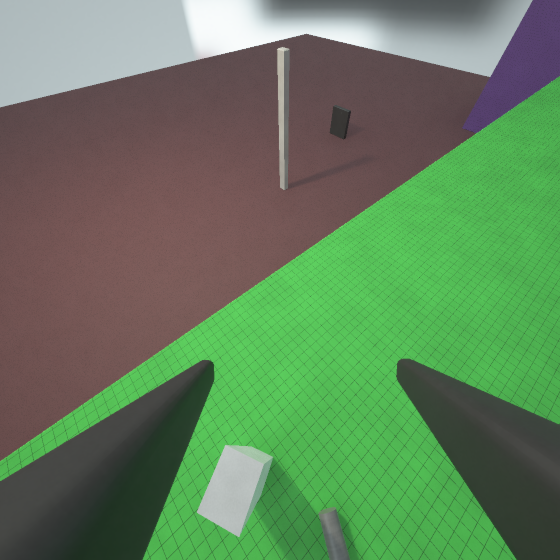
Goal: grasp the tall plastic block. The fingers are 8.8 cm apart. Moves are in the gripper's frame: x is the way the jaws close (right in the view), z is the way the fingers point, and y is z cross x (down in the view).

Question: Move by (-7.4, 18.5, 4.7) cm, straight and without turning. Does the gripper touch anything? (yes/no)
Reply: no

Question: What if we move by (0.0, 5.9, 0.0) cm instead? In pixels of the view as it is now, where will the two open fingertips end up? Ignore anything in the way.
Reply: (221, 472) and (388, 472)

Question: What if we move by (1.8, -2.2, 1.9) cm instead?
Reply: (255, 314) and (417, 312)

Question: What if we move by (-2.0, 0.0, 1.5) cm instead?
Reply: (185, 356) and (347, 355)

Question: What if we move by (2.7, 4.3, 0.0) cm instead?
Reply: (271, 447) and (444, 446)
